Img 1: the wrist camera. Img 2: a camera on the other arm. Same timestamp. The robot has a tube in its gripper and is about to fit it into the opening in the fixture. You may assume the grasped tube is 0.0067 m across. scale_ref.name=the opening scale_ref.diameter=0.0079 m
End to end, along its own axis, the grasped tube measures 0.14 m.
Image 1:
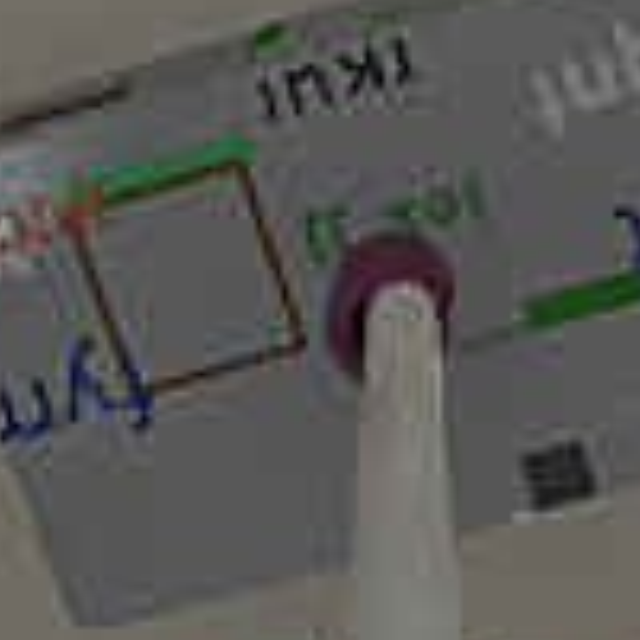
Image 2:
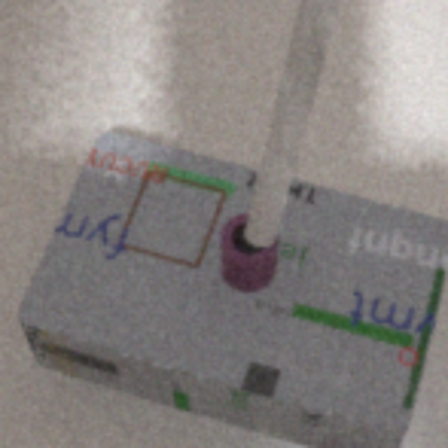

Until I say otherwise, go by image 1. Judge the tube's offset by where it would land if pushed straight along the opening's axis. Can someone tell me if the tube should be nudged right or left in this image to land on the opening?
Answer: It should be nudged left.
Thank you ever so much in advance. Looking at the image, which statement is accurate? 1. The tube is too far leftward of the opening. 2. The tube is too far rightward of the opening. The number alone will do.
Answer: 2
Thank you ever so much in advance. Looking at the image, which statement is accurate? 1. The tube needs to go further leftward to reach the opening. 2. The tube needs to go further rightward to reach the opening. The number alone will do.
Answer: 1
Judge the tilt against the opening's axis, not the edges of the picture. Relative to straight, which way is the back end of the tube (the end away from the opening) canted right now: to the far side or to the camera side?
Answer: Camera side
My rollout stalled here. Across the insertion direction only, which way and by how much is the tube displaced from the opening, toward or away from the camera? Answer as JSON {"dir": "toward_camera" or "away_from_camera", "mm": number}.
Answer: {"dir": "toward_camera", "mm": 2}
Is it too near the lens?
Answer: Yes
